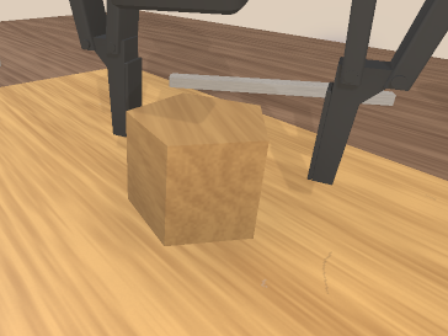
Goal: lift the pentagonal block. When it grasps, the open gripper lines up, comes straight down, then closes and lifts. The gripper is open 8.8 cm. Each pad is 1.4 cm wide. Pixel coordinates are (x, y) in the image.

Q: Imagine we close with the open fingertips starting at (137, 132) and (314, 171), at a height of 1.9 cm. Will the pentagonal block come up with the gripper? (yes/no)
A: yes
